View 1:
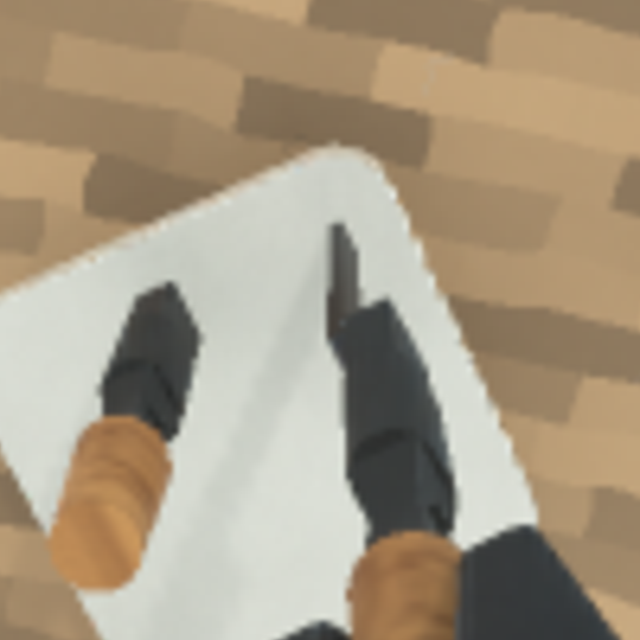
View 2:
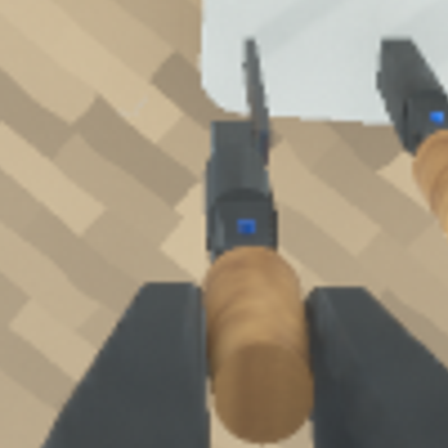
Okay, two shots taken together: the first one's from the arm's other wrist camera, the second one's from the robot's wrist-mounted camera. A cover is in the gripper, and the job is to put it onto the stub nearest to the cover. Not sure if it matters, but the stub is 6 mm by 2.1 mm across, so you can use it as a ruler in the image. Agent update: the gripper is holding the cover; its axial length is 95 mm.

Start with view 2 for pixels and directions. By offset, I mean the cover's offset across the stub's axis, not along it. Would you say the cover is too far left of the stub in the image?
Yes
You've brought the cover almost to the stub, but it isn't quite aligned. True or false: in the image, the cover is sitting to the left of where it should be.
True
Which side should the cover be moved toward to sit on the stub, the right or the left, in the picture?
right
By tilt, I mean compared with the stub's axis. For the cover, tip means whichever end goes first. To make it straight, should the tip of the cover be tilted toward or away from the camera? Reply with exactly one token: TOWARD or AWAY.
TOWARD
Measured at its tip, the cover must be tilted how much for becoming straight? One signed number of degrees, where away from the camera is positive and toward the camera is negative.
-3°
